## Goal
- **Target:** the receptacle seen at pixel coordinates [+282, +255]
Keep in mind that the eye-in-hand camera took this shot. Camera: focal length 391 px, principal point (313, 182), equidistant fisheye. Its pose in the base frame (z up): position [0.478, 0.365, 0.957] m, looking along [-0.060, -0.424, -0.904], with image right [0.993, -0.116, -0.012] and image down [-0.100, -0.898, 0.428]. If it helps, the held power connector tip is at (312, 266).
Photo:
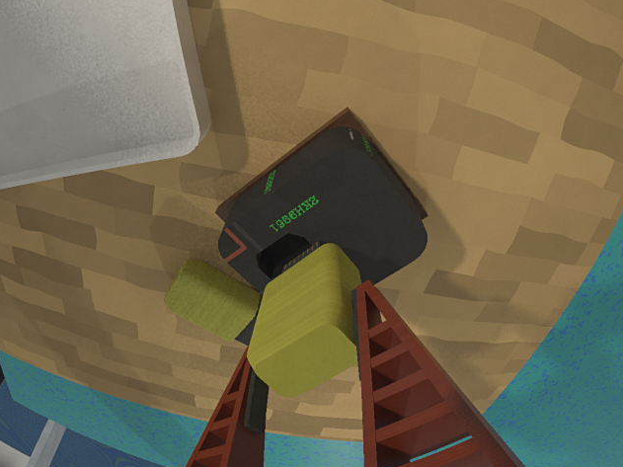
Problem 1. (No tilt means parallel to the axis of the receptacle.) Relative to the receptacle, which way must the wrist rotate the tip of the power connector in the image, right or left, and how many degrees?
Left, 1.6 degrees
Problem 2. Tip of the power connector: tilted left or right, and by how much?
Right by 1.6°
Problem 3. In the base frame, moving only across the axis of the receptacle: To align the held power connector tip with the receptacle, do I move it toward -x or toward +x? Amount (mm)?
-x, 12.2 mm
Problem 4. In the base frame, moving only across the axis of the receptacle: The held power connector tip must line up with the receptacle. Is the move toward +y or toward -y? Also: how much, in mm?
-y, 1.9 mm
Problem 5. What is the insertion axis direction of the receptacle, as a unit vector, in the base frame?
[0.00, 0.00, -1.00]
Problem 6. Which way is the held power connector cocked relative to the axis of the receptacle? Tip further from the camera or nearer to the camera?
further
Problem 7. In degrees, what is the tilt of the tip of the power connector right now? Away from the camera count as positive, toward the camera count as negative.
+11.6°
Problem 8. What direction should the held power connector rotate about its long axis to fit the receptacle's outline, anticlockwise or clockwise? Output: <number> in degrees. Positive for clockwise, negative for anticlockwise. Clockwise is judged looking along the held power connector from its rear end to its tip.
-0.1
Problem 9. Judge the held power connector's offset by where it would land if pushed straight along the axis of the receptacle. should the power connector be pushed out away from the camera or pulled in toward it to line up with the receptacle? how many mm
pushed out away from the camera, 4.3 mm
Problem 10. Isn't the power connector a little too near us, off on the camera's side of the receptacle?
Yes
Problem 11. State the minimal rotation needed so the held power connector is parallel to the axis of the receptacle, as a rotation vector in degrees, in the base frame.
[12, -1, 0]
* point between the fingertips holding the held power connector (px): (309, 322)
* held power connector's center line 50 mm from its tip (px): (307, 352)
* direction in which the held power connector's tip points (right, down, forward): [0.02, -0.24, 0.97]
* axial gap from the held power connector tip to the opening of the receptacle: 11.0 mm
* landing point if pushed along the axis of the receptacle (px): (313, 248)
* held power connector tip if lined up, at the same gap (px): (280, 272)
